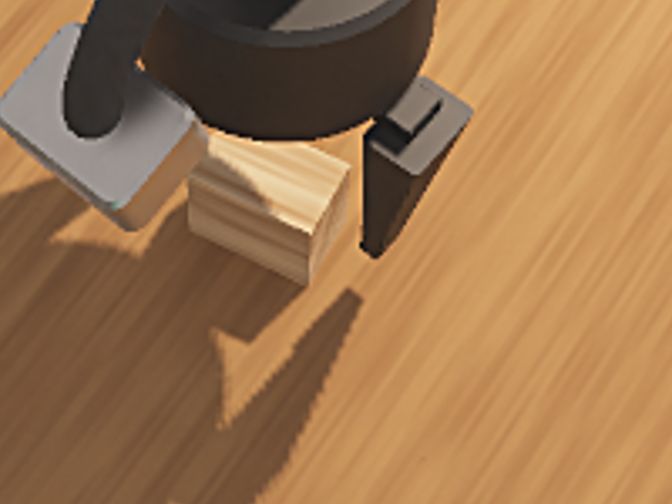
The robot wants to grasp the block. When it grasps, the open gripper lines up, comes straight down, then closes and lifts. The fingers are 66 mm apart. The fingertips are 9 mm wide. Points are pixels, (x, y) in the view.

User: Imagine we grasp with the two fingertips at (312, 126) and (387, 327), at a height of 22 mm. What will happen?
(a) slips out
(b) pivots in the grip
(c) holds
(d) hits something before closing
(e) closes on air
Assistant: a
